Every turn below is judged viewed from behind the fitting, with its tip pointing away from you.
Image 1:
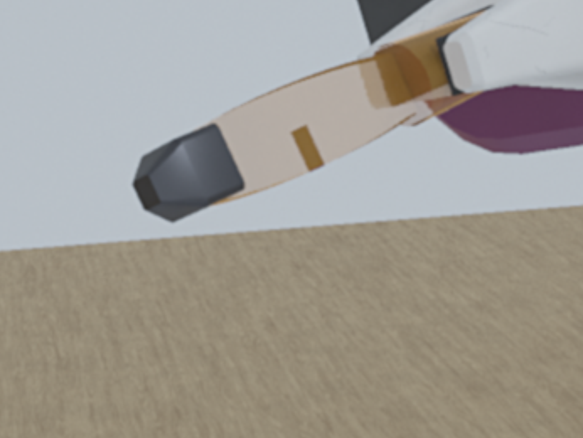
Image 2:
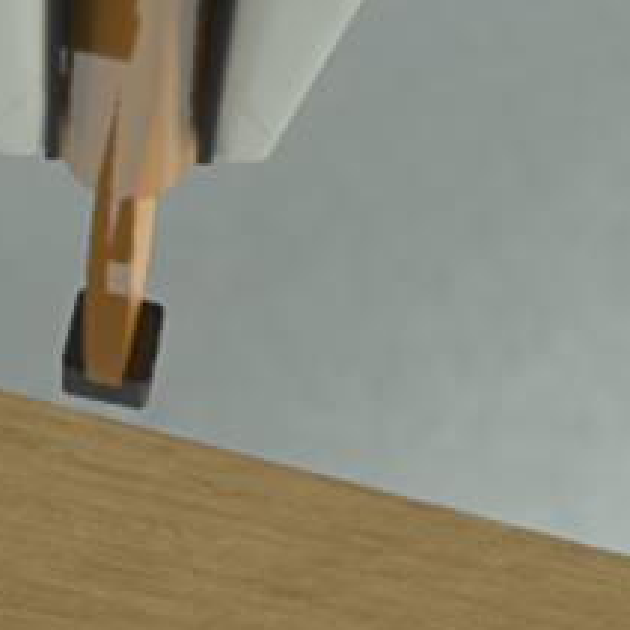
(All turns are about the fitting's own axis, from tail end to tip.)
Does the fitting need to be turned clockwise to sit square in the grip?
no
